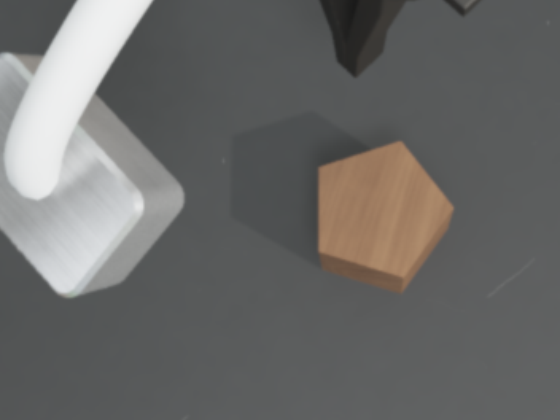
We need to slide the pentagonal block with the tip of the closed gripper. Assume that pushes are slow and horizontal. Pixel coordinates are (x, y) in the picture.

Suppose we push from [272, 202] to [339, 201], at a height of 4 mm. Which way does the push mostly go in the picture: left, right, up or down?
right

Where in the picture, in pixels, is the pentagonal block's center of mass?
[378, 219]

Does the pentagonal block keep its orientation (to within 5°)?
No
